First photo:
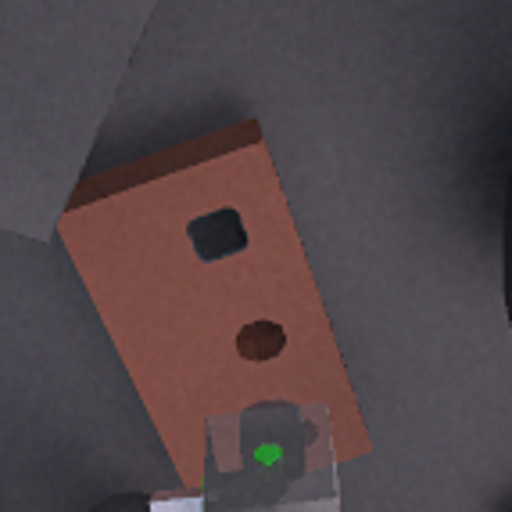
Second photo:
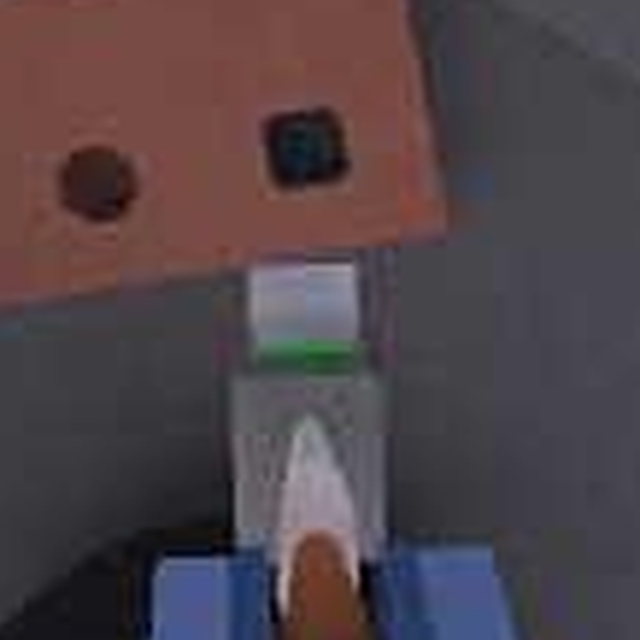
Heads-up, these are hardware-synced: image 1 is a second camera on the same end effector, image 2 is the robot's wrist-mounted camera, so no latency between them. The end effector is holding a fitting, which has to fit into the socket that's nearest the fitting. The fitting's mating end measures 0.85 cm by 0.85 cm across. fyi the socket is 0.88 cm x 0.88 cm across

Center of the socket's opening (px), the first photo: (217,235)
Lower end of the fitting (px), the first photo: (271,413)
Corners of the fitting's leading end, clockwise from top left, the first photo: (252,402), (286,397), (290,425), (257,429)
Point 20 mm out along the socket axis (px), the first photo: (231,299)
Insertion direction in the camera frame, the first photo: [-0.12, -0.70, 0.71]
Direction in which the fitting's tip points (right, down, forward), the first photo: [0.00, -0.66, 0.75]
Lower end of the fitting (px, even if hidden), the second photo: (299,360)
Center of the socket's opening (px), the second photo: (305,149)
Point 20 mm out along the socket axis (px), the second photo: (298,213)
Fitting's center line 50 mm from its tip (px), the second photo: (320,593)
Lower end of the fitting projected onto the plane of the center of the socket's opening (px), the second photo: (317,166)
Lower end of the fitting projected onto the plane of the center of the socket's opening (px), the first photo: (228,226)

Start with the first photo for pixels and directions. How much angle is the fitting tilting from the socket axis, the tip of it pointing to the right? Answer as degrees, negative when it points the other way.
6.5

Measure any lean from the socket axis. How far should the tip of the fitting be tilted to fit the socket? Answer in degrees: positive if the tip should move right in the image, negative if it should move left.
-6.5°

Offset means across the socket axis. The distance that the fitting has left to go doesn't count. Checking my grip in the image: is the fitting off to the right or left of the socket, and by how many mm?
Right, 2.2 mm

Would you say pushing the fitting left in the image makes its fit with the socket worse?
No

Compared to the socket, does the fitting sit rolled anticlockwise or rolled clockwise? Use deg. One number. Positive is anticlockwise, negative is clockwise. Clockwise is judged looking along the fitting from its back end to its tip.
-9.7

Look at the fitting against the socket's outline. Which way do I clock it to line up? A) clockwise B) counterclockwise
B

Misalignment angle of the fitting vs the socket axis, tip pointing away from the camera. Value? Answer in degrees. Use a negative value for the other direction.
4.5

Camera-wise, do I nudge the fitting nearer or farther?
farther

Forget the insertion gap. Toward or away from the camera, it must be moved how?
Away from the camera

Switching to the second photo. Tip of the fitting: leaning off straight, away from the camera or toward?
Away

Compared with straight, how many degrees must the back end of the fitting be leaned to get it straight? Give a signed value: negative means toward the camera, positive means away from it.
+7.1°
